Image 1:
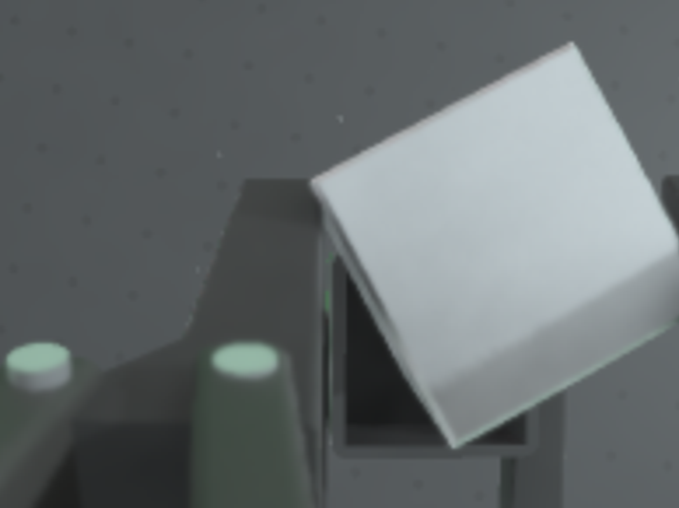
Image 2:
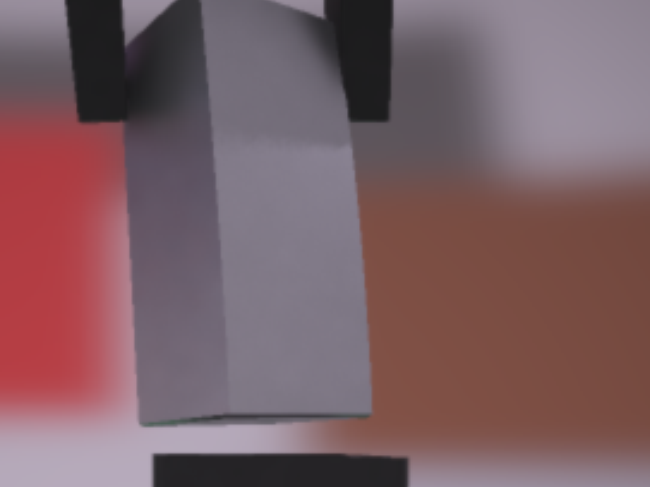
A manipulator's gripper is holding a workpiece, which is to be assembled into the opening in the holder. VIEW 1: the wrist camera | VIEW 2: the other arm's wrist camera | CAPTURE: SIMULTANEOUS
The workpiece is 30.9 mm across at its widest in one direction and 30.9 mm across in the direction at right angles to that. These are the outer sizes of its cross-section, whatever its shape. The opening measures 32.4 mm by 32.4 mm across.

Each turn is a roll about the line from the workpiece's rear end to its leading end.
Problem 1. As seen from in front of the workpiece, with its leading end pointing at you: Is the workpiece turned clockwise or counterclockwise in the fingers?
clockwise
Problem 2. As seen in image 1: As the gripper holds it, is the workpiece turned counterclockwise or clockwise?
counterclockwise
